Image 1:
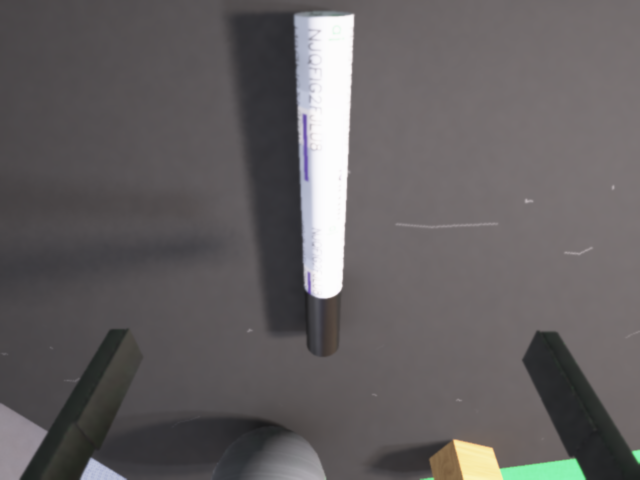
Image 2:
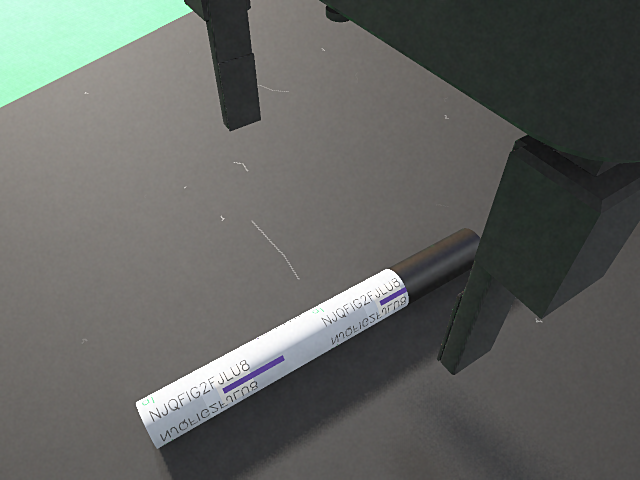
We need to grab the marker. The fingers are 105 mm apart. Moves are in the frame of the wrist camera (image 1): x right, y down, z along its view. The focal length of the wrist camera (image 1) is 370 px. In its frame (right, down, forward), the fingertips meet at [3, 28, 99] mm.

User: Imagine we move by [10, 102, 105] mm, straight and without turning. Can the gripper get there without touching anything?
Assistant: No
